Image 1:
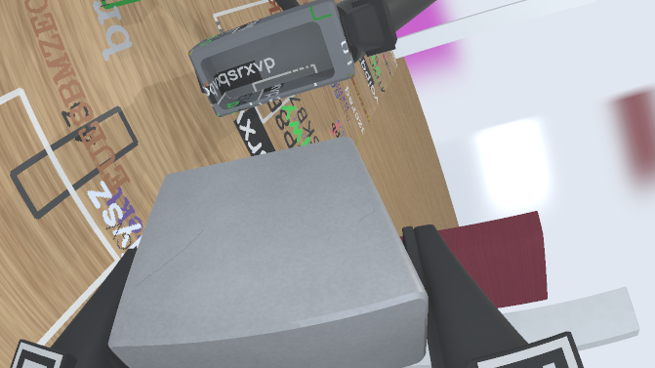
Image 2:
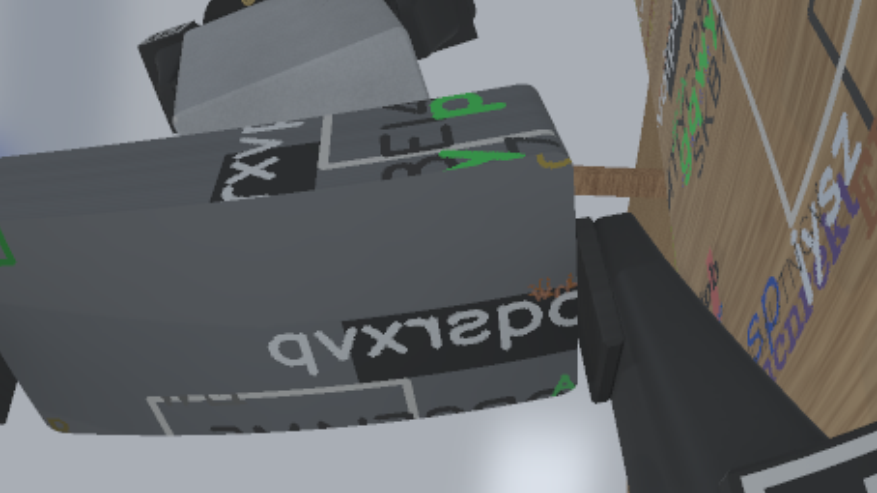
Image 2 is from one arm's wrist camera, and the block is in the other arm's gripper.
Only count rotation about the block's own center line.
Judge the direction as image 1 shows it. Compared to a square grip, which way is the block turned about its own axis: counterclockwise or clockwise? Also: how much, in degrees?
0 degrees
